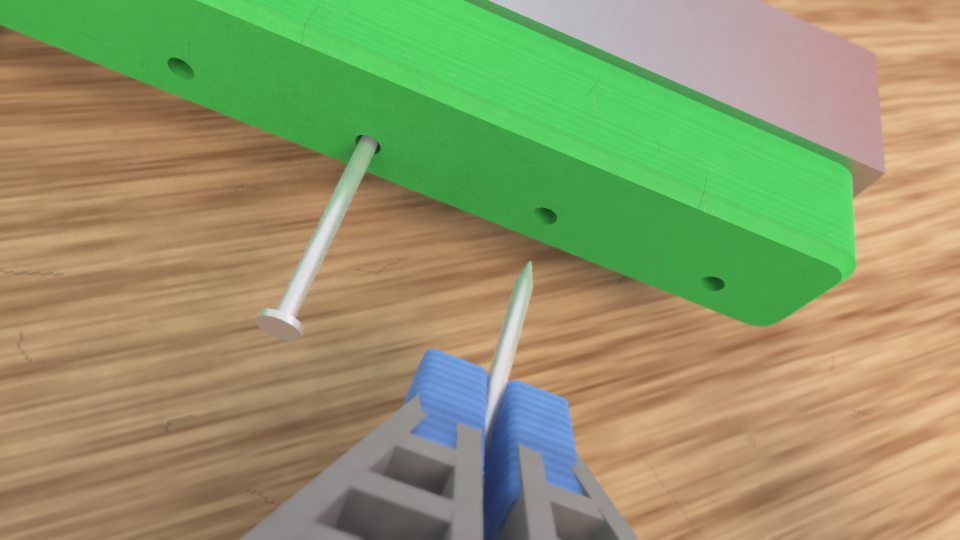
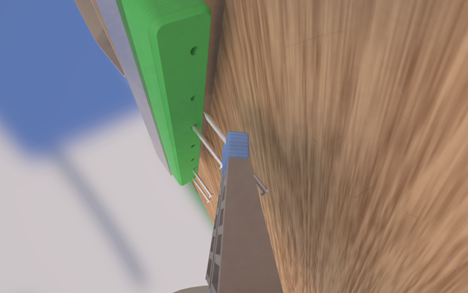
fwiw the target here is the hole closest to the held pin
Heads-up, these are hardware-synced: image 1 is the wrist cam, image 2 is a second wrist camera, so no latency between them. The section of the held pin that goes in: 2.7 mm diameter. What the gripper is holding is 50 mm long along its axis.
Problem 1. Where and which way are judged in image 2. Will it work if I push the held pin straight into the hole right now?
Yes. It's lined up and straight, so slide it straight in.
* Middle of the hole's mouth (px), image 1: (544, 216)
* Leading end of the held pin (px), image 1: (530, 261)
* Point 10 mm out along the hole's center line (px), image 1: (530, 267)
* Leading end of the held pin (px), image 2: (203, 111)
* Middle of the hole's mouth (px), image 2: (194, 98)
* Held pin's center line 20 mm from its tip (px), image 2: (227, 142)
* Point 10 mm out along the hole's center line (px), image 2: (205, 112)
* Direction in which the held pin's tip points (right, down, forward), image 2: [-0.60, -0.77, 0.22]
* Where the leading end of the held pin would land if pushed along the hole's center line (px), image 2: (193, 98)
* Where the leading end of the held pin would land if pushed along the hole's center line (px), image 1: (543, 214)
